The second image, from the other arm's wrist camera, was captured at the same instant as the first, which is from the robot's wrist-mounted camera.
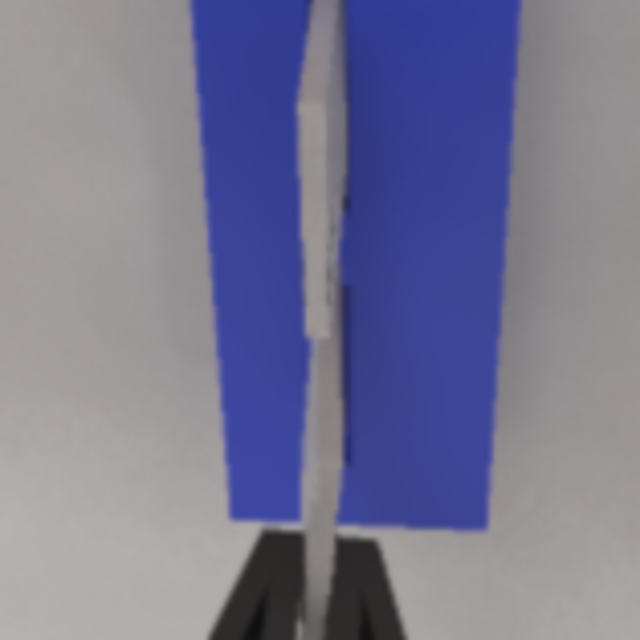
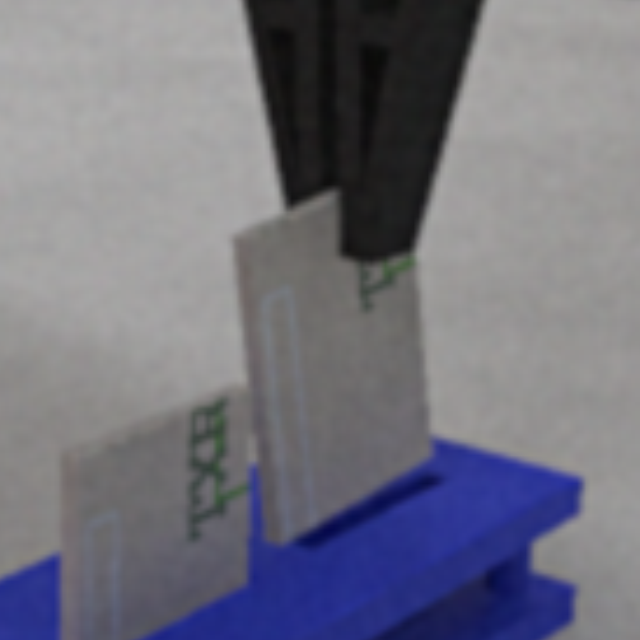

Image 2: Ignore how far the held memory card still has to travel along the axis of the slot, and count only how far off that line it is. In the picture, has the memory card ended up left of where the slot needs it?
Yes

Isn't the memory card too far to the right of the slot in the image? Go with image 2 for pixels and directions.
No

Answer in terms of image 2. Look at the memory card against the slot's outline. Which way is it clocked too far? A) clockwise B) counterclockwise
A

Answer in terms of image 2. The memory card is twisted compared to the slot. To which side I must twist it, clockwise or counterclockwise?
Counterclockwise

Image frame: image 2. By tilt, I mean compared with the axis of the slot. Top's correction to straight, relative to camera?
4° away from the camera.

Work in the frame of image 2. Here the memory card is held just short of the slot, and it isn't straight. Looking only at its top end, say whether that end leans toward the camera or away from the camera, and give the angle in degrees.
Toward the camera, 4°

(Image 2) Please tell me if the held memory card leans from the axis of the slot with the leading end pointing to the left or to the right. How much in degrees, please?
7 deg right

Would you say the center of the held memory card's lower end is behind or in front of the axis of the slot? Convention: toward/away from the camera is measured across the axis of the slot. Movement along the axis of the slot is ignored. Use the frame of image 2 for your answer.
In front

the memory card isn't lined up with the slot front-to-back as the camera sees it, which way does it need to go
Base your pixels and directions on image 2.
back, away from the camera
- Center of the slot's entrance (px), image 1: [334, 380]
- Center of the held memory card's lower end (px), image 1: [320, 361]
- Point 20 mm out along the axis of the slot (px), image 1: [321, 520]
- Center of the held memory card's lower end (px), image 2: [351, 498]
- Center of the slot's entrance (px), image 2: [370, 507]
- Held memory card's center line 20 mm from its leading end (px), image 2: [334, 314]
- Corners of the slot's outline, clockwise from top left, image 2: [287, 539], [424, 470], [447, 477], [311, 547]
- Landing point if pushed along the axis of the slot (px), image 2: [350, 524]
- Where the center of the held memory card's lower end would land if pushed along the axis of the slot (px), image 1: [322, 342]
